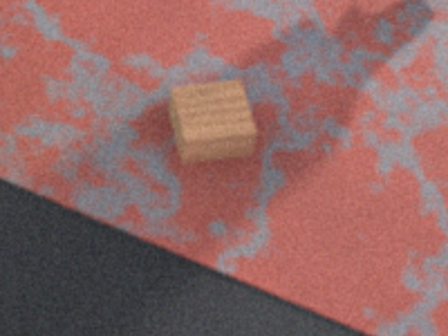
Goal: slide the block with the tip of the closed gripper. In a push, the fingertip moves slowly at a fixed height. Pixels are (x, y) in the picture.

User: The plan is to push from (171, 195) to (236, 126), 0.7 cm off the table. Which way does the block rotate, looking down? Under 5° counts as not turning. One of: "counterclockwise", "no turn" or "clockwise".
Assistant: counterclockwise
